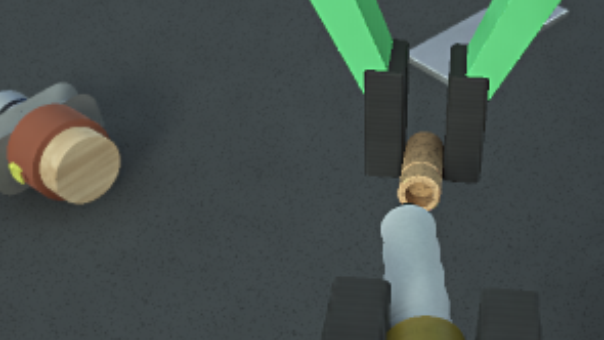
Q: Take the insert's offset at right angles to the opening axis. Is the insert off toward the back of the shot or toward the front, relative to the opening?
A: Toward the front

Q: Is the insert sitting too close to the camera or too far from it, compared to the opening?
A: Too close

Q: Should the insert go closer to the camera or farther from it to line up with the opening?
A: Farther

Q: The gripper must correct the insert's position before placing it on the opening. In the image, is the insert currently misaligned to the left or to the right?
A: To the left

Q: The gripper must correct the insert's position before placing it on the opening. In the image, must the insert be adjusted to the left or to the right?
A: To the right

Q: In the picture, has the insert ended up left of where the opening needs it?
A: Yes

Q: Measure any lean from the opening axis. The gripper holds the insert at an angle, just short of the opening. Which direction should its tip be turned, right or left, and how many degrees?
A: Right, 8 degrees

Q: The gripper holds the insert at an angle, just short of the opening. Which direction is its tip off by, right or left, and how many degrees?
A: Left, 8 degrees

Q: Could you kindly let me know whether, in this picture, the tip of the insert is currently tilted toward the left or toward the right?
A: The tip is tilted toward the left.
